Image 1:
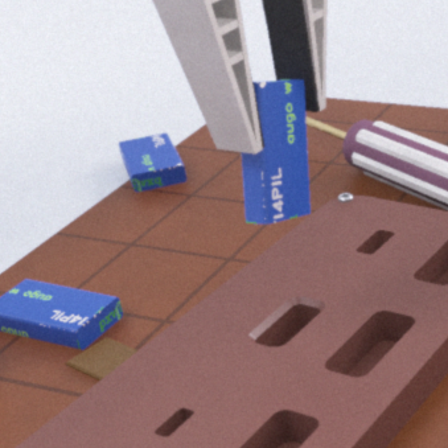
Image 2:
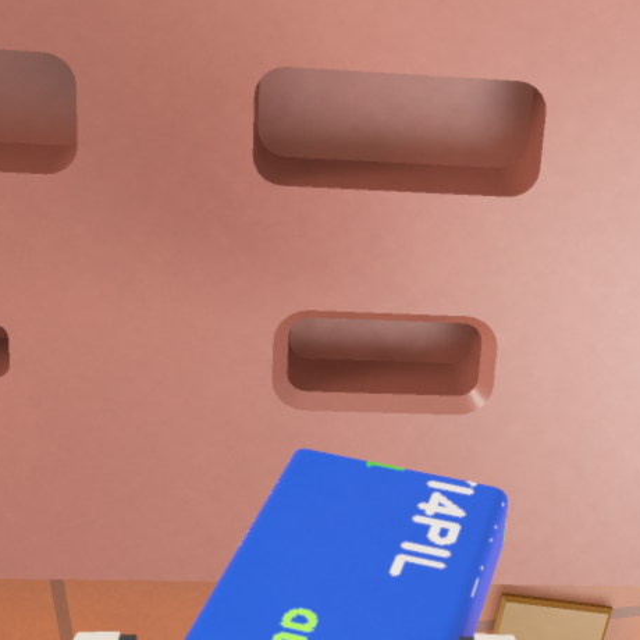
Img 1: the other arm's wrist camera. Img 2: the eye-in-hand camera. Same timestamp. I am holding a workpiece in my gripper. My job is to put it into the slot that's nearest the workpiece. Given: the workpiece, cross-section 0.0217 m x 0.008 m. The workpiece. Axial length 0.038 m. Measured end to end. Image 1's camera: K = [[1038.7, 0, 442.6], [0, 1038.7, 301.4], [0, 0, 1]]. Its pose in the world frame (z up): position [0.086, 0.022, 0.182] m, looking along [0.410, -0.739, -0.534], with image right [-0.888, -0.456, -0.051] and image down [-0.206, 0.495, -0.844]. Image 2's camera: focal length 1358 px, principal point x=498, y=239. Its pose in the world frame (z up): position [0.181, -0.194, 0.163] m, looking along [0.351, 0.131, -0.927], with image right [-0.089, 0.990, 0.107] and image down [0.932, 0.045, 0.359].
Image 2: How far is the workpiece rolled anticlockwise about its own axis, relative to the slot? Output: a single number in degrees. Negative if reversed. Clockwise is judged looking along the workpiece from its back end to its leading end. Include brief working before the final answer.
Across its leading end, its midline runs from x=291, y=478 to x=506, y=522
Matched to the slot, that would run from x=291, y=478 to x=506, y=522
So it's rolled about 0°
Answer: 0
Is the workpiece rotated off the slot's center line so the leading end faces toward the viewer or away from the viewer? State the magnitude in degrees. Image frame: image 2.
5 deg toward
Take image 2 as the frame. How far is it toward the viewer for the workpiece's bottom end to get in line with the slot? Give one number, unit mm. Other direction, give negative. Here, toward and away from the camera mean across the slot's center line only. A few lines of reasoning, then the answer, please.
Image 2: leading end at x=397, y=500, slot at x=385, y=363
Image 1: leading end at x=279, y=218, slot at x=287, y=320
Let g be the gap along the axis, d the offset away from image 2's camera, and s the offset to the right in image 2
s ≈ 0.3 mm
In image 2 it looks 13.3 mm out along the axis: 0.44 g + 0.9 d = 13.3
In image 1 it looks 29.1 mm out along the axis: 0.84 g + 0.29 d - 0.45 s = 29.1
Solving: g = 35.7 mm, d = -2.7 mm
Answer: -2.7
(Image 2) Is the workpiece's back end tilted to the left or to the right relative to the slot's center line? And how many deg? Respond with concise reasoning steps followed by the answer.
Leading end at x=397, y=500
10 mm back along its center line: x=367, y=566
If it were straight, that would be at x=401, y=559
The difference has a component of 34.9 px to the left
At about 11.04 px/mm, that's 34.9 / 11.04 = 3.2 mm
Its back end leans asin(3.2 / 10) = 19° that way, so its leading end points to the right
Answer: 19 deg left
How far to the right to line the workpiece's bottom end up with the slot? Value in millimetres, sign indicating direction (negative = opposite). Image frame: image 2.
-0.3
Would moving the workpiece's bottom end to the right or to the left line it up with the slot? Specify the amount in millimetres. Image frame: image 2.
0.3 mm left
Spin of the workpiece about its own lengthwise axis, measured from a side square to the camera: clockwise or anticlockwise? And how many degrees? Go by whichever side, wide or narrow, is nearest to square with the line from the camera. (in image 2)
16 deg anticlockwise
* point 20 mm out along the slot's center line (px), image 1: x=278, y=263
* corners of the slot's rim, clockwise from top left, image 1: x=250, y=337, x=295, y=298, x=322, y=304, x=278, y=345
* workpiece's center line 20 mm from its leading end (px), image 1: x=274, y=146
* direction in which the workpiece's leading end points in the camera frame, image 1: [0.02, 0.97, 0.23]
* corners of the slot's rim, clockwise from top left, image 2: x=288, y=322, x=484, y=329, x=478, y=403, x=285, y=397
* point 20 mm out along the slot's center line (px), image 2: x=390, y=445
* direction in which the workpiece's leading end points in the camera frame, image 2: [0.21, -0.44, 0.87]
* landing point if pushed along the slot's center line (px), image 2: x=386, y=343
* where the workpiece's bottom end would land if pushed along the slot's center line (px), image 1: x=295, y=322
